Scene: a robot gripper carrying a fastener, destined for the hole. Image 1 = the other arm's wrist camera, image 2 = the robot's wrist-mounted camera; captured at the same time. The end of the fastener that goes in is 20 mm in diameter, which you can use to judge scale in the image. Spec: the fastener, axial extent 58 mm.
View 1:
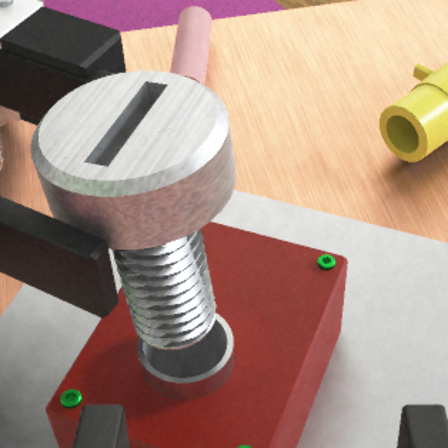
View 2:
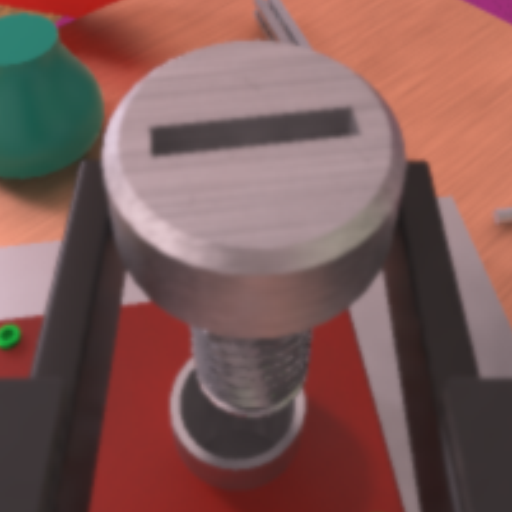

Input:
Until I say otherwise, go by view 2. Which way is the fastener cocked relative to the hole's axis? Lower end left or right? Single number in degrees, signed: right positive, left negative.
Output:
0
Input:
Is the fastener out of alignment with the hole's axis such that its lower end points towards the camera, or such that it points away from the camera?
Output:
Away
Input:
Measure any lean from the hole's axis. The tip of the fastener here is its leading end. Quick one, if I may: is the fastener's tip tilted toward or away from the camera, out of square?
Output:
Away
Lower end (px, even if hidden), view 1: (175, 319)
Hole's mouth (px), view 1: (185, 342)
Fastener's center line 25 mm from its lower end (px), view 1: (157, 244)
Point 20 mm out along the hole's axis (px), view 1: (179, 291)
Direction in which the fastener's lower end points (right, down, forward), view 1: [0.08, 0.70, 0.71]
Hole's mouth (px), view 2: (237, 400)
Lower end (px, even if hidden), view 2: (251, 361)
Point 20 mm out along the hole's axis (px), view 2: (236, 334)
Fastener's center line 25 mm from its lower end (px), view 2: (252, 279)
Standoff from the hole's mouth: 1.2 cm
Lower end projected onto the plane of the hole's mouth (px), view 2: (251, 400)
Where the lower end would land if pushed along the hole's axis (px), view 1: (179, 350)
